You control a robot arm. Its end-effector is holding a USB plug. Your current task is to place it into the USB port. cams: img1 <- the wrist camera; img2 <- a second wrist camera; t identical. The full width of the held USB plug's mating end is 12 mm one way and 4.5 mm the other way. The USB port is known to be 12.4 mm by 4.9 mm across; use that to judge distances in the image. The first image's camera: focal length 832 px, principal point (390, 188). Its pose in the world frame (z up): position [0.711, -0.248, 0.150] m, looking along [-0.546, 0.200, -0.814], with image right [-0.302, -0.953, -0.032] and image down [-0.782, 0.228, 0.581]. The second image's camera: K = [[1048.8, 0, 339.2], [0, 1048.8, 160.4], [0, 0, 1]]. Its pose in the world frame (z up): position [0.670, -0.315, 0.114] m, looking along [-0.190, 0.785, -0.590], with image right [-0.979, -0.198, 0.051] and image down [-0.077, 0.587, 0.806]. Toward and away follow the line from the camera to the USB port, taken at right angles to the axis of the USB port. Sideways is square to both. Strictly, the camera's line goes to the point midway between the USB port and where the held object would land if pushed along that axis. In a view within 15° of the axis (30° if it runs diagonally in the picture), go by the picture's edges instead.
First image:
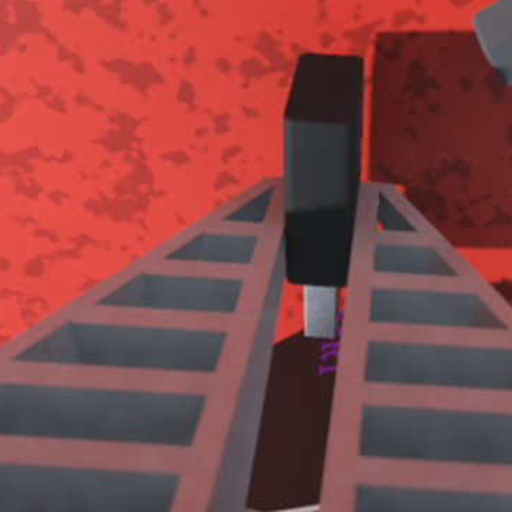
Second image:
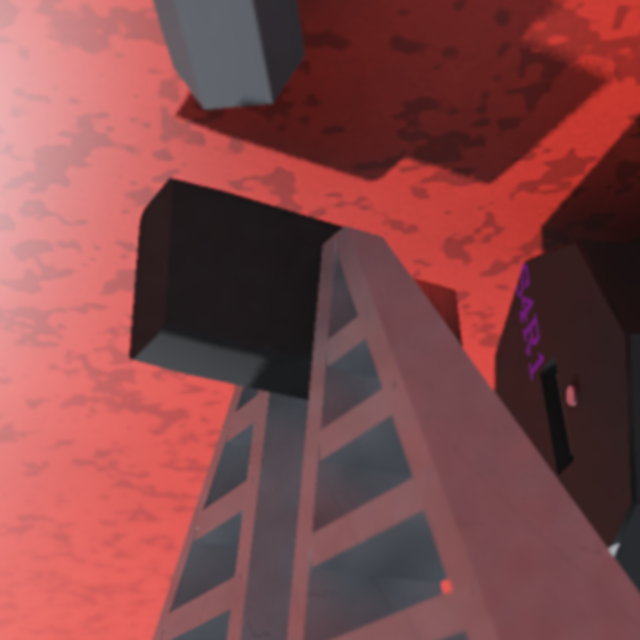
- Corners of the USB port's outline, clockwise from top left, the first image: (334, 373), (364, 367), (359, 434), (326, 440)
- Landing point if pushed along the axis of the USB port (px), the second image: (543, 347)
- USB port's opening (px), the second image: (556, 414)
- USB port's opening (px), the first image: (346, 402)
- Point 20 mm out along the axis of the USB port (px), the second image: (383, 409)

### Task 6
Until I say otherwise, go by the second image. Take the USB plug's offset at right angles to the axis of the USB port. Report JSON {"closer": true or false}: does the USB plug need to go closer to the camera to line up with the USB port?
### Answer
{"closer": true}

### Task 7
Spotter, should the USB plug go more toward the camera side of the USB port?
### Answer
Yes
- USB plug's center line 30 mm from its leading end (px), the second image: (216, 283)
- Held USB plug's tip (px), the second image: (451, 343)
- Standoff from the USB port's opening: 1.13 cm
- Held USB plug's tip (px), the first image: (324, 308)
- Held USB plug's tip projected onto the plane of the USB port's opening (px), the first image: (349, 359)

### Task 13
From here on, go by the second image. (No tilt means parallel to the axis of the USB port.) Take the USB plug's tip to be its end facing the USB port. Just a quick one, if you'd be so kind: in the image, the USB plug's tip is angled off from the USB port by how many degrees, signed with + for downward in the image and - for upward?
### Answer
+9°

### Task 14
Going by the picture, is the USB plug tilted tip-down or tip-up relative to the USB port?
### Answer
tip-down

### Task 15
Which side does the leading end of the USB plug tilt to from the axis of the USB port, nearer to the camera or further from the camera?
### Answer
Further

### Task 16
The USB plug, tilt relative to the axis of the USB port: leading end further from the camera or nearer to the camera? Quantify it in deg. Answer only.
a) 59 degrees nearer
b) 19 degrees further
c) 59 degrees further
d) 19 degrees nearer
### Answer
b

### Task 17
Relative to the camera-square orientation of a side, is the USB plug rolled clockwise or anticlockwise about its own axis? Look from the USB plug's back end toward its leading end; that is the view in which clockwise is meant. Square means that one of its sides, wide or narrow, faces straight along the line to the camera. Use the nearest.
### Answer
Anticlockwise
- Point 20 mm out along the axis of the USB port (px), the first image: (296, 306)

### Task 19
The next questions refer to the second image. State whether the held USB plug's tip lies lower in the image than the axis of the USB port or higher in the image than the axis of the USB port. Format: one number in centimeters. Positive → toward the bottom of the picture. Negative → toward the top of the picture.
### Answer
-0.76

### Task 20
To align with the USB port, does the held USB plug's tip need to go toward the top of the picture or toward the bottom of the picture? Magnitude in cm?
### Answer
Down, 0.76 cm
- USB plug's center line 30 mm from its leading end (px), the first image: (325, 136)

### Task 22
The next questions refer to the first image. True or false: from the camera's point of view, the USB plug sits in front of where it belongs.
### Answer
False

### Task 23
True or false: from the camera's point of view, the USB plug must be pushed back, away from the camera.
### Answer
False
